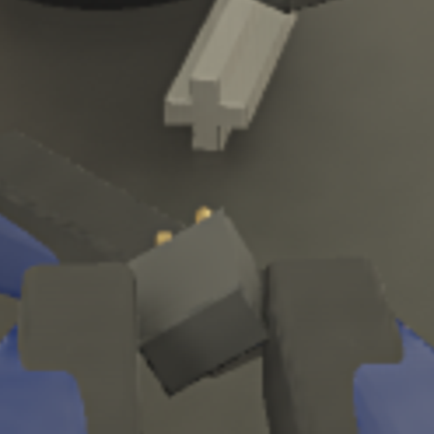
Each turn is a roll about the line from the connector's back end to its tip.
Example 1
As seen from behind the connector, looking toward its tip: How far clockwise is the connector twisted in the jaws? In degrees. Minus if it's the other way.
-30

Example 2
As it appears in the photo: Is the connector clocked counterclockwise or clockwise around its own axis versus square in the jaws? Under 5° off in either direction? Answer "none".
Counterclockwise

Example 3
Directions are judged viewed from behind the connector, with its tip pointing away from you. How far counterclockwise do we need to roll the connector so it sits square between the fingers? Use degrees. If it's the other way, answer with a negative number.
-30
